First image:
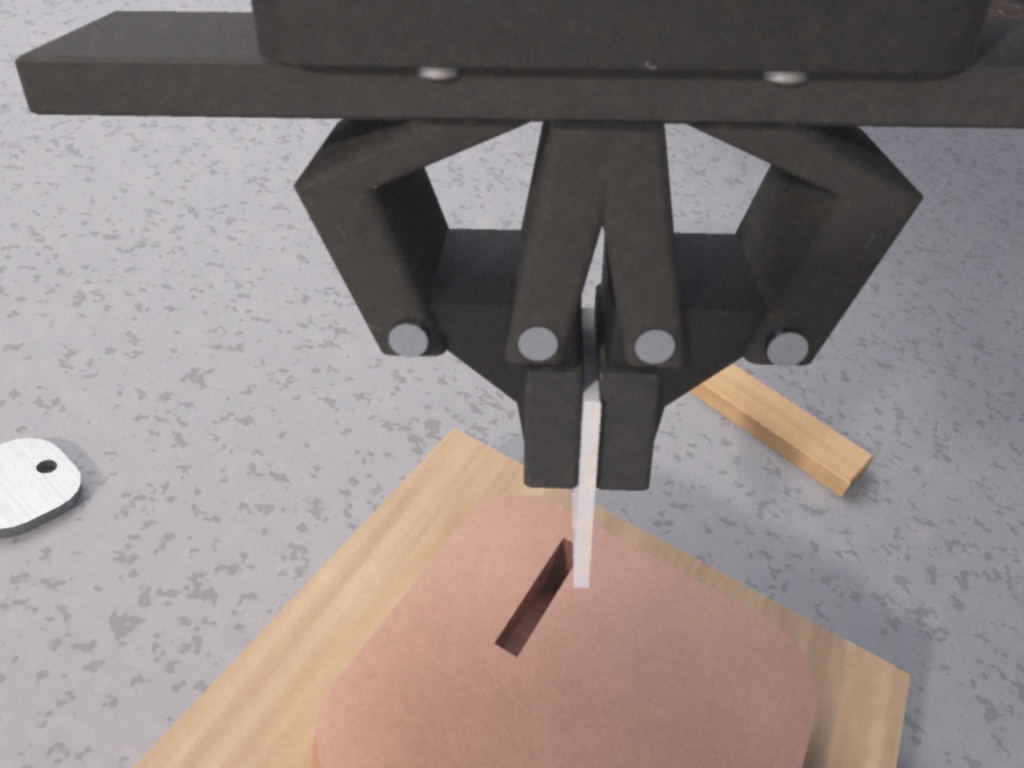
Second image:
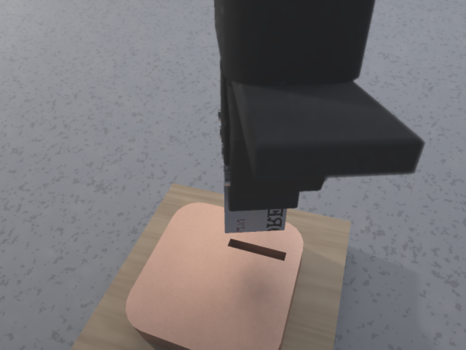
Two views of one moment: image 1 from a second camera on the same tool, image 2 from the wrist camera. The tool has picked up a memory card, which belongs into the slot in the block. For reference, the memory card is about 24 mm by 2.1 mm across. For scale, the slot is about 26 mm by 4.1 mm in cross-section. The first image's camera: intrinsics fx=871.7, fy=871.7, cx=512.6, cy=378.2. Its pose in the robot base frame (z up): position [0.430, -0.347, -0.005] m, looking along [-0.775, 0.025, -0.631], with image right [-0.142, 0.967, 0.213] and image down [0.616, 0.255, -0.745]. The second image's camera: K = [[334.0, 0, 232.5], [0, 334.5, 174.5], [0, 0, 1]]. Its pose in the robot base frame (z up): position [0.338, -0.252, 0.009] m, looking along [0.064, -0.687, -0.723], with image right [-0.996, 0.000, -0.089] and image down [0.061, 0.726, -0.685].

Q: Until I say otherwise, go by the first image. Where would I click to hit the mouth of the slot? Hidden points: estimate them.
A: [541, 593]
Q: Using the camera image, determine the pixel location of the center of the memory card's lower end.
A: [579, 529]
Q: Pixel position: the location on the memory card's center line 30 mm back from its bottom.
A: [589, 363]
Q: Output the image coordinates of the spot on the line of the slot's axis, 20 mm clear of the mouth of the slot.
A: [573, 514]
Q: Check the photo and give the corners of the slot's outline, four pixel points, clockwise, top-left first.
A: [563, 537], [584, 548], [517, 657], [493, 643]
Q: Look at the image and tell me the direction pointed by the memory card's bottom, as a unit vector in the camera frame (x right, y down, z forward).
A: [0.00, 0.83, 0.55]
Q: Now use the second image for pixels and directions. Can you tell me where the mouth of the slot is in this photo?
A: [256, 249]
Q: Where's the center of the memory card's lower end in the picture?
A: [254, 230]
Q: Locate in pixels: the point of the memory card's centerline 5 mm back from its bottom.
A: [254, 220]
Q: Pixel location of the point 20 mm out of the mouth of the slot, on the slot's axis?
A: [254, 223]
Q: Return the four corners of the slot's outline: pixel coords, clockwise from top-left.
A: [230, 238], [286, 252], [284, 261], [227, 246]
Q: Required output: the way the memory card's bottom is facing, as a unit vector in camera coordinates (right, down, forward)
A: [0.00, 0.83, 0.55]
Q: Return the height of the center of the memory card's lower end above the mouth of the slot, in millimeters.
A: 17.5 mm
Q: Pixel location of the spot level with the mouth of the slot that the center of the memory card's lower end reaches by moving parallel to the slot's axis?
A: [256, 252]
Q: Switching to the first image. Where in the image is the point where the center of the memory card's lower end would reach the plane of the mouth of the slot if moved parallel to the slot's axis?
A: [551, 596]
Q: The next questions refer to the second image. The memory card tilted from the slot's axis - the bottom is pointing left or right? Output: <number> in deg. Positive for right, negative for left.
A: -5
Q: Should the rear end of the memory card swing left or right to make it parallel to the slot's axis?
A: left
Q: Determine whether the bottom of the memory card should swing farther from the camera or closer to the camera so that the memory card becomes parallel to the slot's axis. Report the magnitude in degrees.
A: farther, 13 degrees
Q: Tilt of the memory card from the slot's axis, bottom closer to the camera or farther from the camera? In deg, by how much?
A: closer, 13 degrees
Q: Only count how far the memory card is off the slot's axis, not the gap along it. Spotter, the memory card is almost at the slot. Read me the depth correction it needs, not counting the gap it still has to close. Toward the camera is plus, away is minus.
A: -1.7 mm
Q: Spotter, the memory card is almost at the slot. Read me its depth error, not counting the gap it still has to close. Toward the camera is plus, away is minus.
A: +1.7 mm
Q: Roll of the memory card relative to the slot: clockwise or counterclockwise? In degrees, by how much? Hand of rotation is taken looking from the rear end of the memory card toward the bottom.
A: counterclockwise, 24 degrees
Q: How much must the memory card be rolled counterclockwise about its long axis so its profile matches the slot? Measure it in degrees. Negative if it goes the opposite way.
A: -24
